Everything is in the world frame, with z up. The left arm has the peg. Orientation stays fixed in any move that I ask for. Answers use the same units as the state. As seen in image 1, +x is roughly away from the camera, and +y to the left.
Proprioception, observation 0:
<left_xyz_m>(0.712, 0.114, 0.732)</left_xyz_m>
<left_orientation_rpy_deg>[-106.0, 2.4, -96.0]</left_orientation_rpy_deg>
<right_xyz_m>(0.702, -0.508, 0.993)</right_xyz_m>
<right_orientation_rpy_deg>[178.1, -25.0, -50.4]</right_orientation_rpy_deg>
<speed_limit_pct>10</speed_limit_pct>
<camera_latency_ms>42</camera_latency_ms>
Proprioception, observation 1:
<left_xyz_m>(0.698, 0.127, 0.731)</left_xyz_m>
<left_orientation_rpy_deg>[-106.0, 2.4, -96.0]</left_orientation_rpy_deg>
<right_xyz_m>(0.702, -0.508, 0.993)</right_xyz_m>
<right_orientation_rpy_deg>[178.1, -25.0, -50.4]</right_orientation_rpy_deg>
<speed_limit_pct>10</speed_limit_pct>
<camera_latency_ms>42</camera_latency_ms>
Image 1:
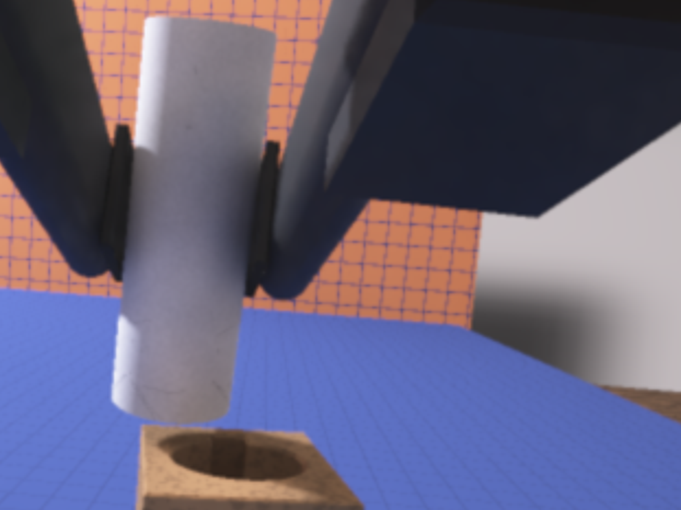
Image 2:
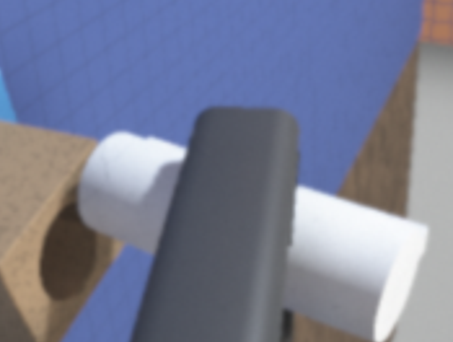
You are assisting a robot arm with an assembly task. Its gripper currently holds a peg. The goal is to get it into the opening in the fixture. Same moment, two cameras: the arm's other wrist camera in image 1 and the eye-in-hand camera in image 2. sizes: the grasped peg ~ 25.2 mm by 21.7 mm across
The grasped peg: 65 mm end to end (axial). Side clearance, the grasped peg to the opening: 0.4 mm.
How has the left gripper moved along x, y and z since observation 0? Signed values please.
(-0.014, 0.013, -0.001)
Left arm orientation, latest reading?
[-106.0, 2.4, -96.0]
